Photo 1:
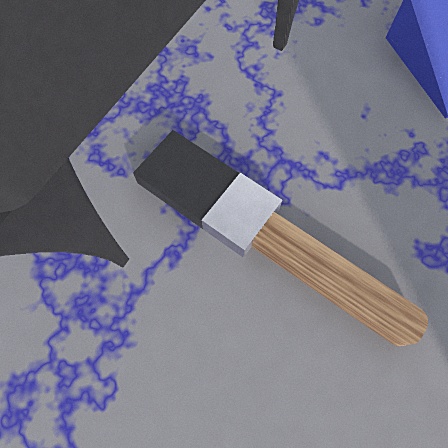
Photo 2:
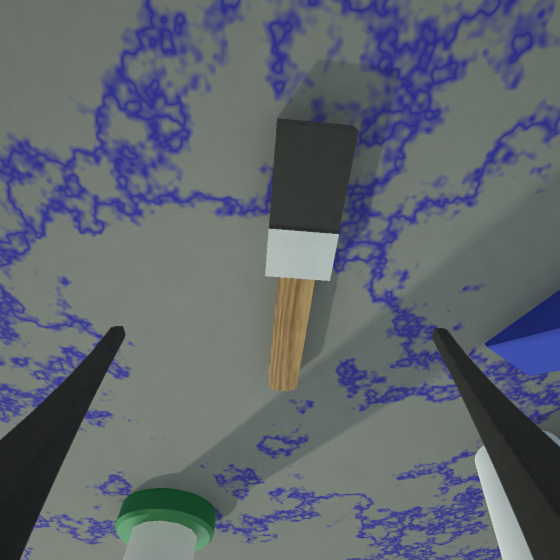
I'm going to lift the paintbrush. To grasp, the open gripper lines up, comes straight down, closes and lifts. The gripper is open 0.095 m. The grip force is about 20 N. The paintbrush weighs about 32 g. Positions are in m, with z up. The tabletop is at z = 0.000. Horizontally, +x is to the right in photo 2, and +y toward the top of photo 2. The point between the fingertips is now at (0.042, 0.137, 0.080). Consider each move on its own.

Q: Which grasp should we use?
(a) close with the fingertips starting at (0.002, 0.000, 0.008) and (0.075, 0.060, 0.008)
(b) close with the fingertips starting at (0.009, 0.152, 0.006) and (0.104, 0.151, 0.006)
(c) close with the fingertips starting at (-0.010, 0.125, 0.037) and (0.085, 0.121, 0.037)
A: (b)
